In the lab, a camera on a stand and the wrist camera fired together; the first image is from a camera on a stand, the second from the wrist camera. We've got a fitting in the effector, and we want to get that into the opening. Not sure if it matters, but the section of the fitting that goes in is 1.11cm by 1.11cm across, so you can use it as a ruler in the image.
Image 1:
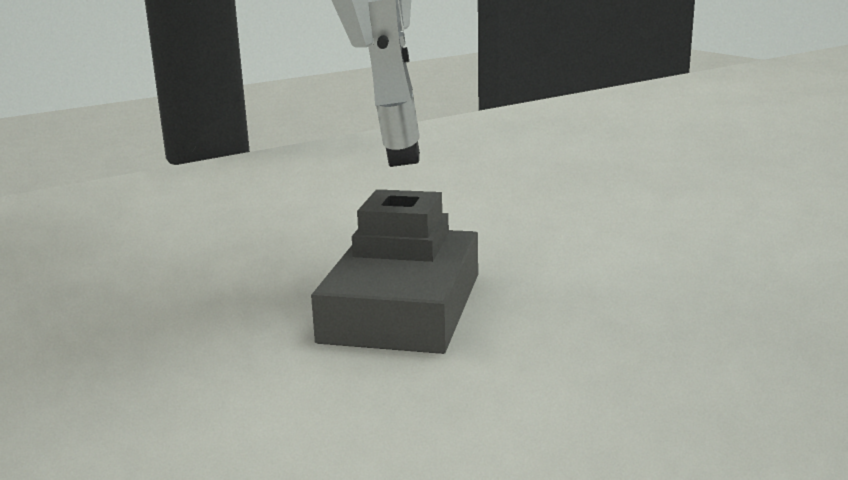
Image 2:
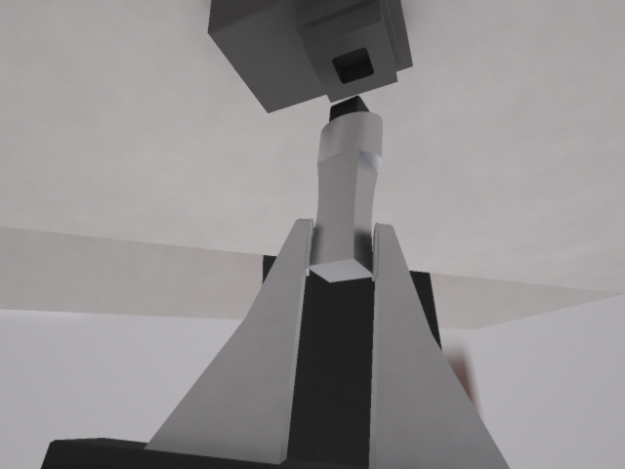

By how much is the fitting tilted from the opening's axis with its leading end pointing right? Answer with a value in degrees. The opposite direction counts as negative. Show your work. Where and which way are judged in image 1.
Leading end at (404, 160)
50 mm back along its center line: (382, 23)
If it were straight, that would be at (399, 20)
The difference has a component of 17.5 px left
At about 2.92 px/mm, that's 17.5 / 2.92 = 6.0 mm
Its rear end leans asin(6.0 / 50) = 7° that way, so its leading end points right
Final answer: 7
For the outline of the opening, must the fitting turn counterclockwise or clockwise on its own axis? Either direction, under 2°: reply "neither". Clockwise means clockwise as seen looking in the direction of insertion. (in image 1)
clockwise
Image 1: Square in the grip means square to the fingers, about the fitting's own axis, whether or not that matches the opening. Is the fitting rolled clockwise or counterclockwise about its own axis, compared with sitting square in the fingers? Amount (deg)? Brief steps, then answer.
Across its leading end, its midline runs from (390, 162) to (418, 158)
Square in the fingers, that would run from (392, 159) to (416, 161)
So it's rolled about 31° counterclockwise
Final answer: 31° counterclockwise
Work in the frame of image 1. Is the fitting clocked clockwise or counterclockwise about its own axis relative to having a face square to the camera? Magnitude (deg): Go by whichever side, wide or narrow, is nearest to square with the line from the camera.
5° clockwise
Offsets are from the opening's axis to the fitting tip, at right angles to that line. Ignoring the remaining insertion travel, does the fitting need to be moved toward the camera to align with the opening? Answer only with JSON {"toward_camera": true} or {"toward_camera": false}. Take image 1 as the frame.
{"toward_camera": false}
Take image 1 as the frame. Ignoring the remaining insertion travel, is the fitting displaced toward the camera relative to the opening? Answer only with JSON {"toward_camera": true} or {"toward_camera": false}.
{"toward_camera": true}
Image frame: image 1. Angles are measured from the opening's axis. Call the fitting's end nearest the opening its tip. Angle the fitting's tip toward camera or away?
toward
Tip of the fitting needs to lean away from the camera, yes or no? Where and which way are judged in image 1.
No
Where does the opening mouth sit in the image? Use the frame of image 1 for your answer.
(400, 201)
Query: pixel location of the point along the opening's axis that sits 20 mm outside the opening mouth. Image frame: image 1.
(398, 149)
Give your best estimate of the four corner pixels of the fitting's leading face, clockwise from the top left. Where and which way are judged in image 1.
(391, 157), (419, 153), (418, 163), (389, 167)
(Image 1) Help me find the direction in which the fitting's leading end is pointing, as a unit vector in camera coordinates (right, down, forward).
[0.14, 0.90, 0.42]
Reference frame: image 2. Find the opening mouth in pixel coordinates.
(353, 66)
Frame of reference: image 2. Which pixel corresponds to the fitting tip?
(351, 111)
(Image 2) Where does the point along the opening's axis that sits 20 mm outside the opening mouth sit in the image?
(357, 111)
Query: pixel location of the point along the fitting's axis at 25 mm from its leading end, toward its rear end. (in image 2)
(347, 170)
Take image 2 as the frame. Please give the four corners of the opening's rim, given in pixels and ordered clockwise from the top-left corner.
(330, 58), (366, 46), (374, 74), (342, 84)
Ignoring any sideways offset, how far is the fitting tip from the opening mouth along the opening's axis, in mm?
16.7 mm
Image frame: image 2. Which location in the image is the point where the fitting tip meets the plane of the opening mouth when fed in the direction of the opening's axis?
(348, 74)
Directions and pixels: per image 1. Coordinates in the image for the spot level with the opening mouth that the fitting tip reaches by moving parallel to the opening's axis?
(406, 203)
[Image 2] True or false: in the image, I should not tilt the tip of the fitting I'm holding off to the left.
False
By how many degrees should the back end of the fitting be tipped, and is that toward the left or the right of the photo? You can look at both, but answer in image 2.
7°, toward the right.
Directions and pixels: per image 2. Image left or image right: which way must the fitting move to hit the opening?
Image right
